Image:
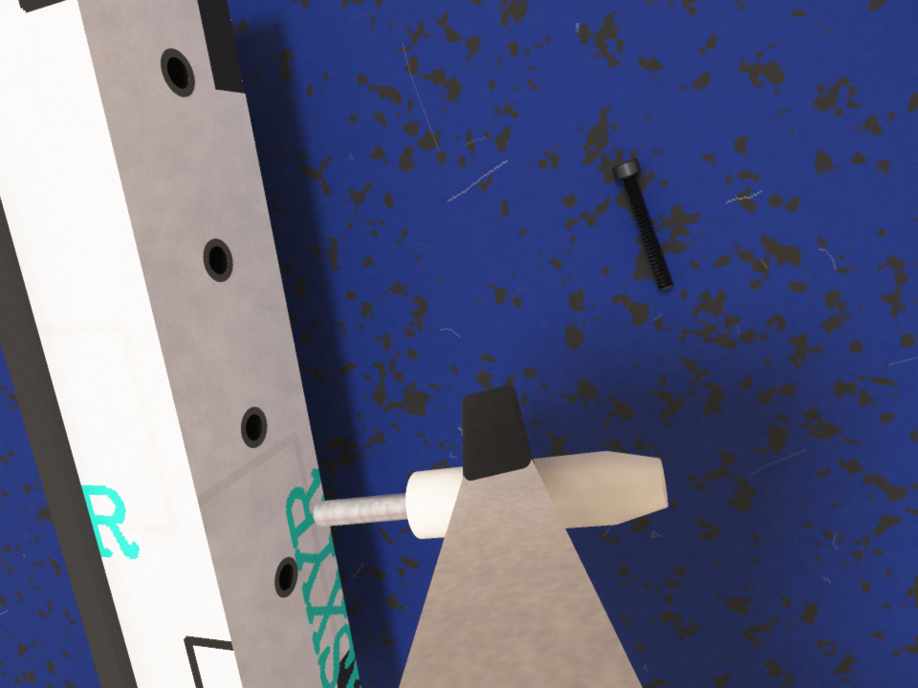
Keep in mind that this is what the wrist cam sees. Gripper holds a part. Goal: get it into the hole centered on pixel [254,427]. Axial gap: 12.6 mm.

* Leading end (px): (317, 514)
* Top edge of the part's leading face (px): (317, 505)
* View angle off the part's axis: 58 degrees
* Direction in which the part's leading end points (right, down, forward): [-0.93, 0.16, 0.32]
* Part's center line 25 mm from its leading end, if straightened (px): (463, 520)
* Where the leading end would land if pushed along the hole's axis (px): (252, 511)

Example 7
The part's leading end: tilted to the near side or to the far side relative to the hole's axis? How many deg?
0 degrees

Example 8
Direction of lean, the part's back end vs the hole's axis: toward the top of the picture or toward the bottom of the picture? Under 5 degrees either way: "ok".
Up
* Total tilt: 6 degrees
